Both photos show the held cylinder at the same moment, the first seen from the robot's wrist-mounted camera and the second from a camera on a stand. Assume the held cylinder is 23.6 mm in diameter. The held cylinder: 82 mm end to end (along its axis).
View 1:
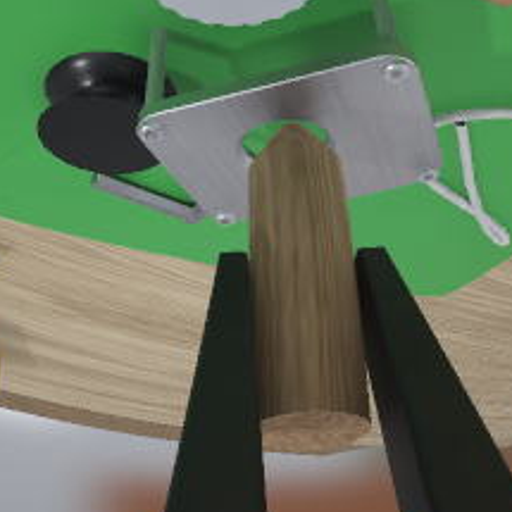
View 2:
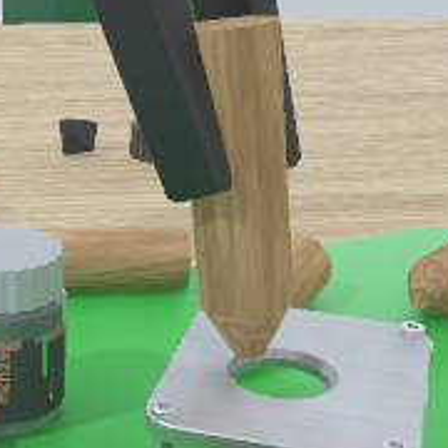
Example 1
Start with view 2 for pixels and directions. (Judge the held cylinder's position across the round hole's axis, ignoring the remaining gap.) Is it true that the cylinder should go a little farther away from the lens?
No
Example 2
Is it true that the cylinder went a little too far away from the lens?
Yes
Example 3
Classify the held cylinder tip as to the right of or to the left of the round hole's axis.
Left
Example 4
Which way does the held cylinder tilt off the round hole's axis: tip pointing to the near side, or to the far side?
Near side
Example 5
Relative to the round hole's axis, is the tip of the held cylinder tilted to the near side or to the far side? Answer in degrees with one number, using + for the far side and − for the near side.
-4
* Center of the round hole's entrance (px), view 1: (286, 149)
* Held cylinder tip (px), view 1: (292, 132)
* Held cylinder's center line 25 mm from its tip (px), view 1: (297, 206)
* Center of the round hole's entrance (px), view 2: (282, 372)
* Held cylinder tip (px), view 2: (249, 352)
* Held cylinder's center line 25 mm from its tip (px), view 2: (243, 259)
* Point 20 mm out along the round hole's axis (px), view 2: (290, 299)
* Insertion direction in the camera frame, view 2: [-0.03, 0.90, 0.44]
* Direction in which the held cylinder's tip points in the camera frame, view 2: [0.11, 0.93, 0.35]
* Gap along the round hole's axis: 1.7 mm
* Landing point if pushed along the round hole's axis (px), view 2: (249, 358)
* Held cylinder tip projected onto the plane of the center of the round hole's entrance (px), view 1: (292, 127)
